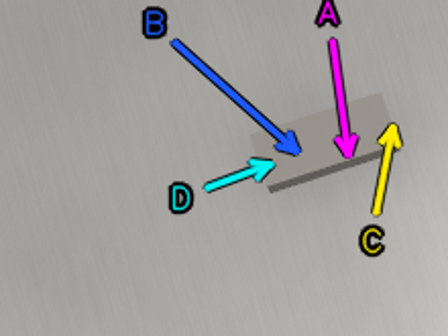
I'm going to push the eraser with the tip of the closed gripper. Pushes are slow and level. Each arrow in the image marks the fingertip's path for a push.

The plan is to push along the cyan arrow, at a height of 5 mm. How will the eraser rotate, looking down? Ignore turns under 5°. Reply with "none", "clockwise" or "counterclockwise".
none
